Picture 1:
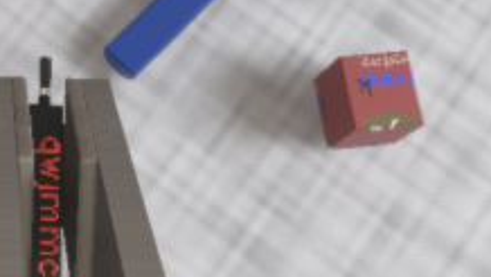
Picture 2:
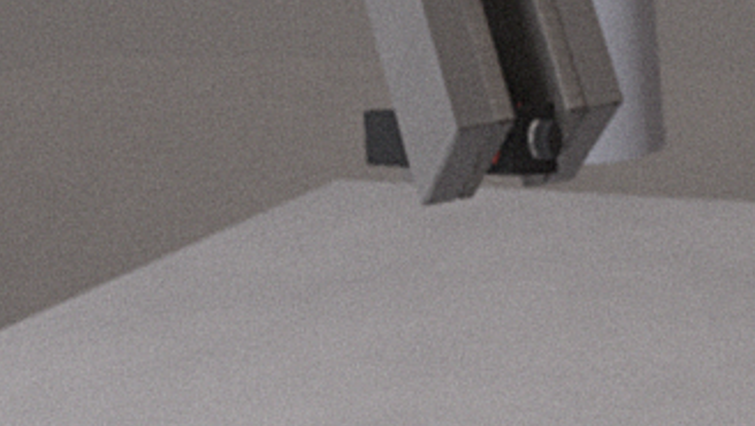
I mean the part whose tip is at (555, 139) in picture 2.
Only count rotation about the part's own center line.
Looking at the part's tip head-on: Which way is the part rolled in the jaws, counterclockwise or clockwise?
clockwise

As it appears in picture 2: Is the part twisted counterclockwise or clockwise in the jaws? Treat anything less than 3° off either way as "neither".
clockwise

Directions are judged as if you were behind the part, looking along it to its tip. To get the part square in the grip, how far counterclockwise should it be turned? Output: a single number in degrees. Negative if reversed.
-6.2
